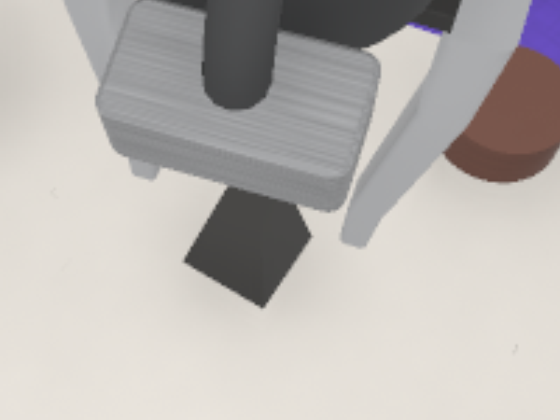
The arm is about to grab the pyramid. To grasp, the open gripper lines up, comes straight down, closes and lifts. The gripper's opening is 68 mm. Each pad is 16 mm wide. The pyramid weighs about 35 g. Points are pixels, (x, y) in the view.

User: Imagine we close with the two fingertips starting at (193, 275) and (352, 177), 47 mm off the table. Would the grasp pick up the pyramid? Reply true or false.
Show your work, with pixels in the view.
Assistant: Way in: clear.
The fingers overlap it by 10 mm from their tips.
They meet a corner or a slope.
That's too steep for friction to hold.
Answer: false
